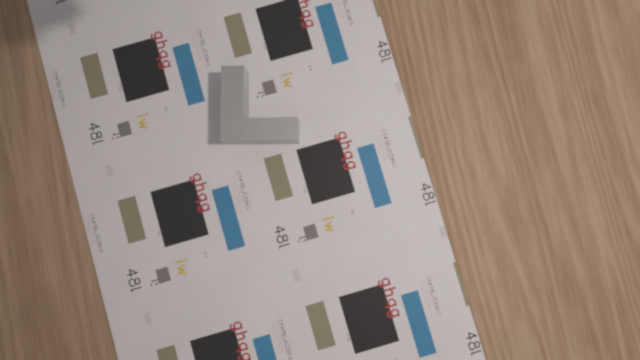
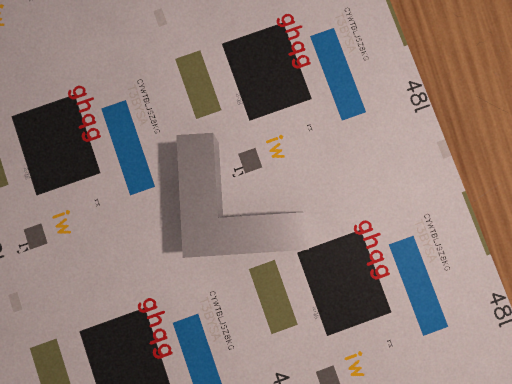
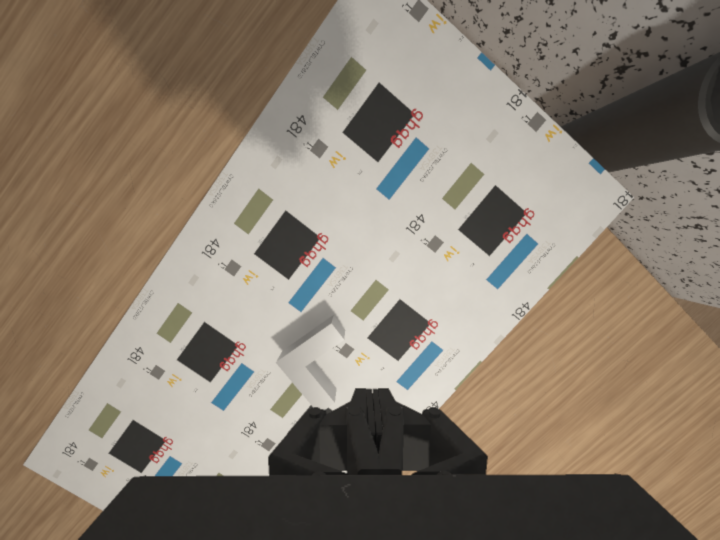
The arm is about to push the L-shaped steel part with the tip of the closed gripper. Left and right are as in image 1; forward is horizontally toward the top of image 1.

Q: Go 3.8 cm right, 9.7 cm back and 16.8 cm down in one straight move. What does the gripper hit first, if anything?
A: The L-shaped steel part
